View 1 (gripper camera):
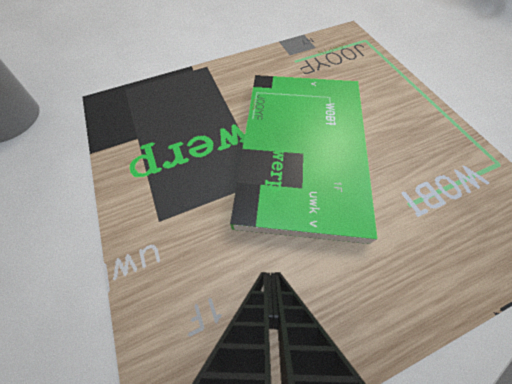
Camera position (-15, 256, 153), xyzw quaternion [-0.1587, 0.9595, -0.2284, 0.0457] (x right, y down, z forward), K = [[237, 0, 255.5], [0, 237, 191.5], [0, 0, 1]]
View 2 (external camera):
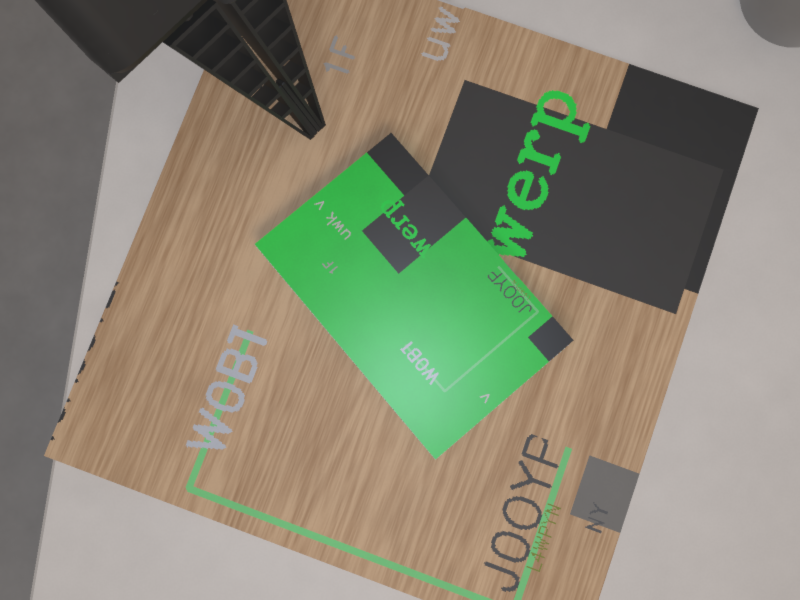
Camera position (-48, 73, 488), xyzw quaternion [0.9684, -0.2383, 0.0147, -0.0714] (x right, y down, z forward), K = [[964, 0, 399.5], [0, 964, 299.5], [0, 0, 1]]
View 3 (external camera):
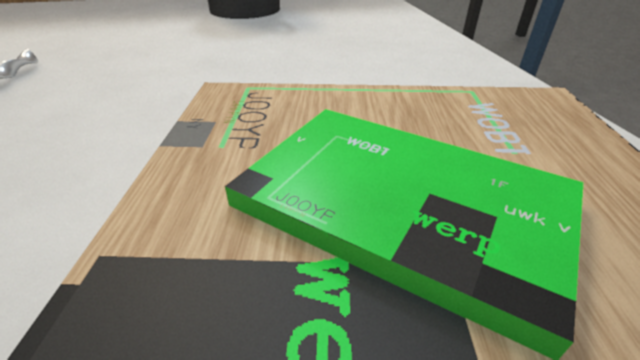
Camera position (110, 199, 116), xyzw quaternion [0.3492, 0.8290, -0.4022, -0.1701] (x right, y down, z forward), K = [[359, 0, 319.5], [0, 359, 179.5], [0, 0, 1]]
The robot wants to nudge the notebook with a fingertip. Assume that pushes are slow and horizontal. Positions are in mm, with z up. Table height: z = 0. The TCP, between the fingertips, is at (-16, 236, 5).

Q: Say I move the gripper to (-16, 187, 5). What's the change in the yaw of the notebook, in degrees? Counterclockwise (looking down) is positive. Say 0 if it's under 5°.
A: 0

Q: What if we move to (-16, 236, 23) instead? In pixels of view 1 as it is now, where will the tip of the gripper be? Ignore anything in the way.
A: (271, 273)

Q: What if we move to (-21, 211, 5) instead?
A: (290, 240)
